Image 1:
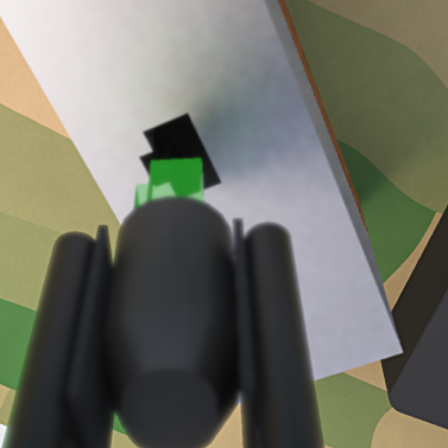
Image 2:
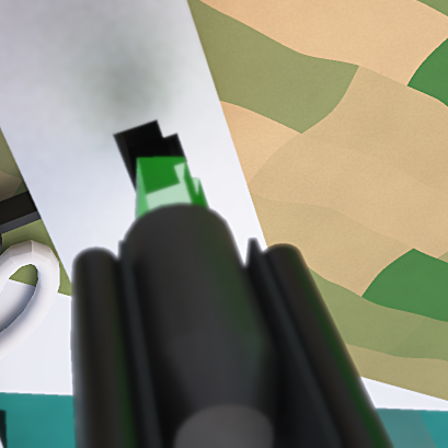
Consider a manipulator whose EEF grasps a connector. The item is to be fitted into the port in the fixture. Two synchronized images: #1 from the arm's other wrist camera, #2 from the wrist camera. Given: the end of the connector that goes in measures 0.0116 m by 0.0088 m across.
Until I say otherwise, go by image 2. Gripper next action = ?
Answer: Roll the connector 20.8 deg counterclockwise, as seen from its rear end. Move the connector 1 mm left and 1 mm farther from the camera. Then guide it straight in.
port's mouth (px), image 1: (182, 157)
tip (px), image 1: (179, 197)
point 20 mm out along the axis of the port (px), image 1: (180, 230)
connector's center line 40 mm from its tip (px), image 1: (170, 398)
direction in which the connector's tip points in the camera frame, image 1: [0.02, -0.60, 0.80]
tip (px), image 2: (158, 192)
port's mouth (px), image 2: (147, 159)
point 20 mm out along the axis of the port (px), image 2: (166, 240)
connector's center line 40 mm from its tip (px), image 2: (217, 432)
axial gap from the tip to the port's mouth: 10 mm
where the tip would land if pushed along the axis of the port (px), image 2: (149, 154)
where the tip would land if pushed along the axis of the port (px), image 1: (180, 163)
